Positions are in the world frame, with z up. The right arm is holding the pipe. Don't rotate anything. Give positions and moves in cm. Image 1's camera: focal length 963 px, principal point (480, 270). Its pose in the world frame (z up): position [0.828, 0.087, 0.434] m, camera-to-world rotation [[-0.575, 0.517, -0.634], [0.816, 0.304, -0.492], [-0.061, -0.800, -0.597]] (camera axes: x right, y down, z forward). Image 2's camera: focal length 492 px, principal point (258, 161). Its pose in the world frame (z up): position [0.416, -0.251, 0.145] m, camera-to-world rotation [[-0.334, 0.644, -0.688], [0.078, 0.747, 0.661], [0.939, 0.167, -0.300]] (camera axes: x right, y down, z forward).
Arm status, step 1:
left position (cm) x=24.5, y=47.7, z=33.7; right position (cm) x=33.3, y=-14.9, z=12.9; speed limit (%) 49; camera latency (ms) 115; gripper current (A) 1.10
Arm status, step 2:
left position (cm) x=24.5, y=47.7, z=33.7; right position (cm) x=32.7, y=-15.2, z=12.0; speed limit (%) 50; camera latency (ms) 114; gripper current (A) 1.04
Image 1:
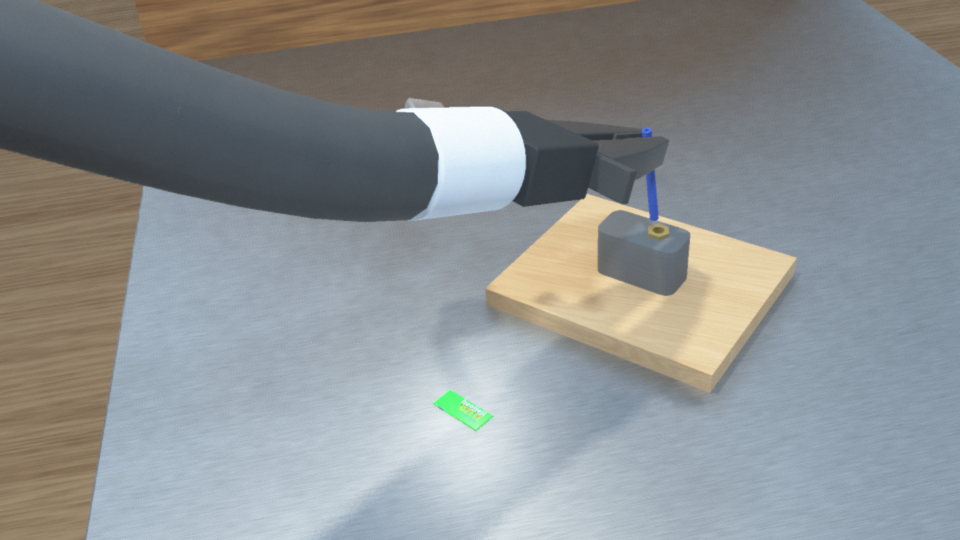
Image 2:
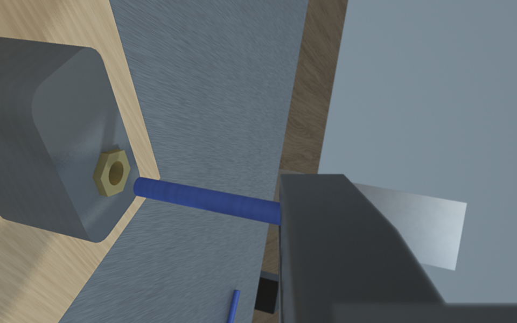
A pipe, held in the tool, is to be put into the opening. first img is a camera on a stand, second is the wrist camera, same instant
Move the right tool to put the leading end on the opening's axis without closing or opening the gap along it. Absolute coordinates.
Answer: x=32.2, y=-15.0, z=12.0
